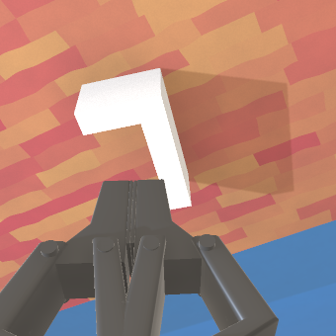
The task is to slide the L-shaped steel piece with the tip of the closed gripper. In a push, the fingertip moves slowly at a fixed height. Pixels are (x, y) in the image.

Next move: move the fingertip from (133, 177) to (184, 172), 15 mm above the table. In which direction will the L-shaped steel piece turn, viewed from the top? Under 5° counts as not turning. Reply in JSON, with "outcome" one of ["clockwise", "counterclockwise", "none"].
{"outcome": "counterclockwise"}
